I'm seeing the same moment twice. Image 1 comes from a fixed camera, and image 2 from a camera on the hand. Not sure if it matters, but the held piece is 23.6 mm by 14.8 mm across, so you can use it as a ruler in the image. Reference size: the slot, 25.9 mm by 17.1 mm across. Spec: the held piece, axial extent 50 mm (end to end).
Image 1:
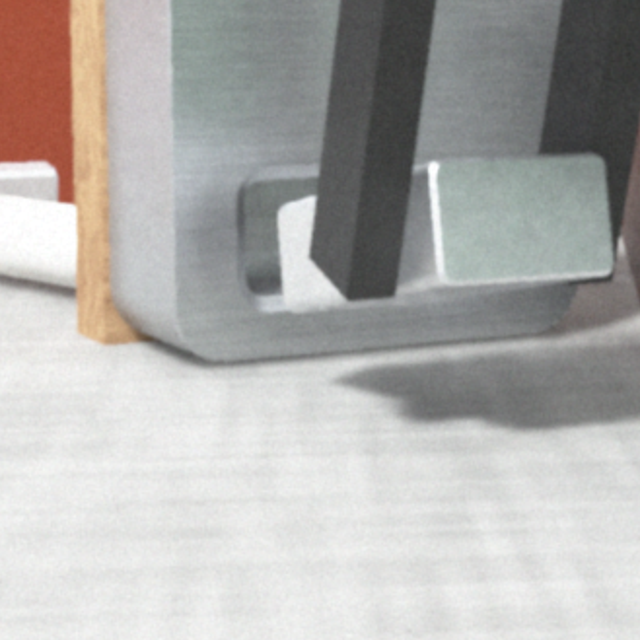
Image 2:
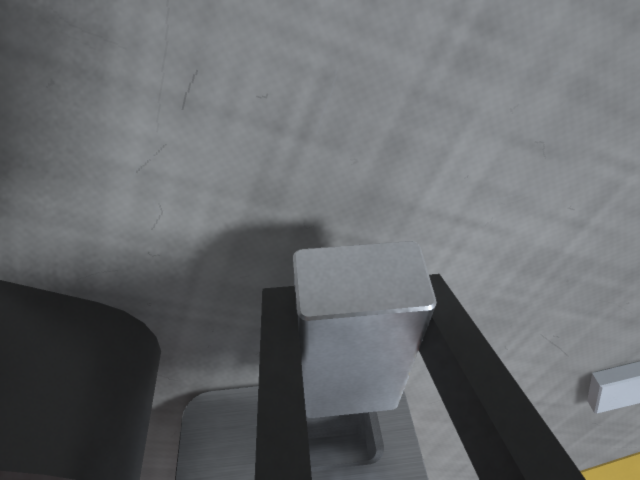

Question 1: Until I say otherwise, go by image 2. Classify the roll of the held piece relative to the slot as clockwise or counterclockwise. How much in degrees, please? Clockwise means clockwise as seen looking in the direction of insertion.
0.6 degrees clockwise
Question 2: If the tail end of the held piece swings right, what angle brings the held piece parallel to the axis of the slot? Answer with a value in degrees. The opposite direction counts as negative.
-1.6
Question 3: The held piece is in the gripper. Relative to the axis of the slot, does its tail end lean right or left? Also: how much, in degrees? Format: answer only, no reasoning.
1.6 degrees right
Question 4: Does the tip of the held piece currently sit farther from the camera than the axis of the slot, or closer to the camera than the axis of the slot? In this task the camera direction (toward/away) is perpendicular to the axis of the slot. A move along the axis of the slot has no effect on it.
farther
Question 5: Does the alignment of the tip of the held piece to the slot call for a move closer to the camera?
yes
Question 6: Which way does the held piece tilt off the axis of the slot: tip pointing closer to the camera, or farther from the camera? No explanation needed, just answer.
farther
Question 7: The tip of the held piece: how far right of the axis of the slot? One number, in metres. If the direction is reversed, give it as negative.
0.005
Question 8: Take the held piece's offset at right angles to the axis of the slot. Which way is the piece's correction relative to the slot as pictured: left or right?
Left
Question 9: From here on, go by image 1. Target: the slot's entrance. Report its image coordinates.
(332, 235)
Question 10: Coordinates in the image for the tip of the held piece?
(359, 254)
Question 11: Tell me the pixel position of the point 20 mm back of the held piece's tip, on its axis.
(420, 241)
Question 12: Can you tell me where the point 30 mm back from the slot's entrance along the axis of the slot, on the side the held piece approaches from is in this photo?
(419, 256)
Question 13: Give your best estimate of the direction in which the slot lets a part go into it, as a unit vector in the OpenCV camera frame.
[-0.45, -0.02, 0.89]
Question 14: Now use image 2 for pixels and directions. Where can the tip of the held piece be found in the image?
(348, 385)
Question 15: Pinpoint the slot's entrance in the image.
(327, 431)
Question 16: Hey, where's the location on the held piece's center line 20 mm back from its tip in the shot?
(352, 351)
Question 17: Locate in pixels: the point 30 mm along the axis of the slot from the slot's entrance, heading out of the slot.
(327, 370)
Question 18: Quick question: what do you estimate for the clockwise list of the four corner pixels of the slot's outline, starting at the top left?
(280, 408), (367, 399), (378, 455), (283, 467)
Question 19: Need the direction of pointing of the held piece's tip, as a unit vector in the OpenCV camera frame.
[-0.01, 0.62, 0.78]
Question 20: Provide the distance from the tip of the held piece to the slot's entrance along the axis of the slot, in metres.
0.022
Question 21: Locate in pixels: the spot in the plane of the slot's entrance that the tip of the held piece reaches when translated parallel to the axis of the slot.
(346, 428)
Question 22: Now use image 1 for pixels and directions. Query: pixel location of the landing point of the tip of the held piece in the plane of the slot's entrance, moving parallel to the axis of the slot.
(298, 239)
